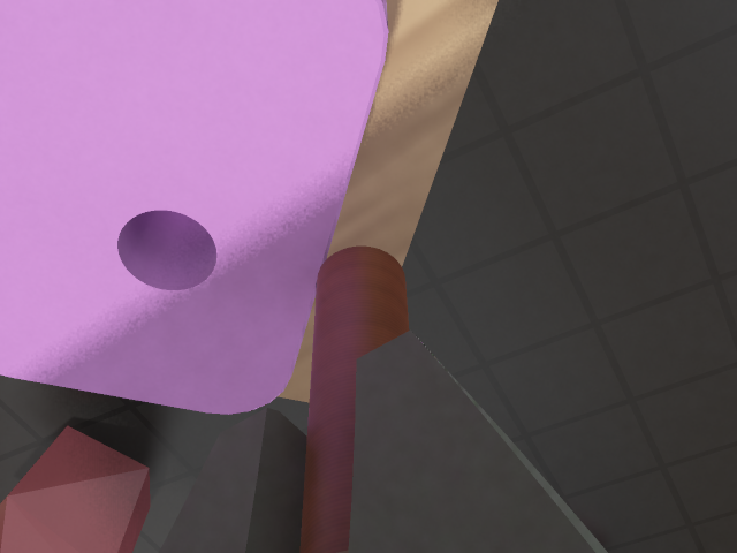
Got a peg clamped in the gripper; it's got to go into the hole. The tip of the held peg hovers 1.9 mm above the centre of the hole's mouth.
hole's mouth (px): (167, 251)
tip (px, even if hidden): (361, 274)
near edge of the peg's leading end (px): (367, 249)
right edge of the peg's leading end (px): (391, 279)
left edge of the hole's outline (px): (117, 244)
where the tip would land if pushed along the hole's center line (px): (361, 265)

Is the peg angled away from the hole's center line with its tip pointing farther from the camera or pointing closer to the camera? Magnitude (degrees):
0°

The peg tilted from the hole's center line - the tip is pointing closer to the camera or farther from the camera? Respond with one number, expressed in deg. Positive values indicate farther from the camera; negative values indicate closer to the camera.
0
